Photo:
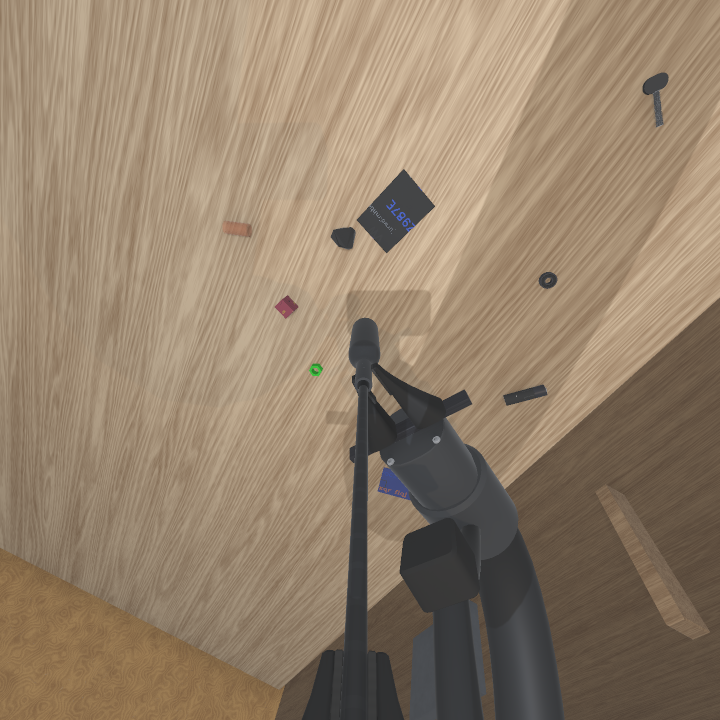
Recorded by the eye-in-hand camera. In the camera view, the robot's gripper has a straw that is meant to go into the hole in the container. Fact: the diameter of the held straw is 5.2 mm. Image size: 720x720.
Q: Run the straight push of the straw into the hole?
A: Yes. It's lined up and straight, so guide it straight in.

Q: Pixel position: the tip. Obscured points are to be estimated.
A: (363, 389)

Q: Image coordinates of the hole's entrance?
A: (363, 385)

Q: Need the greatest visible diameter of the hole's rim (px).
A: 13

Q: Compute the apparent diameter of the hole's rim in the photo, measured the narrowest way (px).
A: 12

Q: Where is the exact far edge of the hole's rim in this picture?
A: (363, 391)

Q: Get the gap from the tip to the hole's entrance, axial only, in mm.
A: 4.6

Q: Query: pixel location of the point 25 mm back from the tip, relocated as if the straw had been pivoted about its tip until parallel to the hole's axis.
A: (362, 410)

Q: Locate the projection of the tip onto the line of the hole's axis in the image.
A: (363, 389)

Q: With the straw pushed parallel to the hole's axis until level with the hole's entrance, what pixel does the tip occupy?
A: (363, 385)
